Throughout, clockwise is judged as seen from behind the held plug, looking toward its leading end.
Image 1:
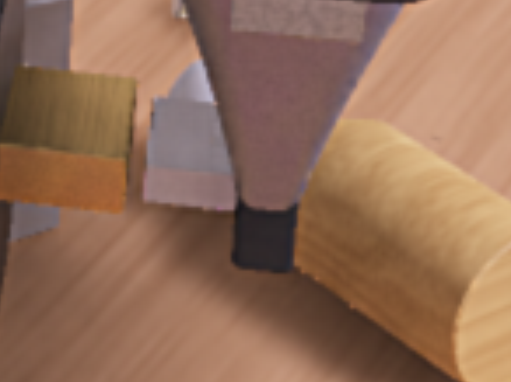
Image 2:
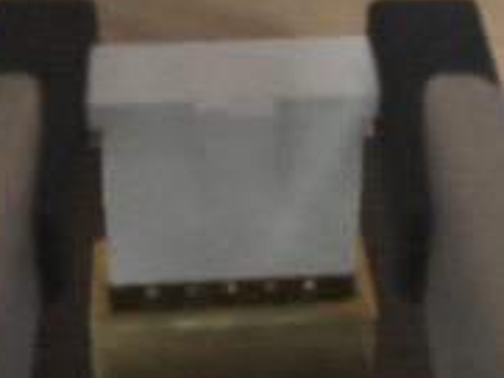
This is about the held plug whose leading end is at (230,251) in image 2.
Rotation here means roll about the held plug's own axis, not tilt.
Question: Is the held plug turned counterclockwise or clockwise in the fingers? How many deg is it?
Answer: 4° counterclockwise

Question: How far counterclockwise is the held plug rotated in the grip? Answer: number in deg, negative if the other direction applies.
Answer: 4

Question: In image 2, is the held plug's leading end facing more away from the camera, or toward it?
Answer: away
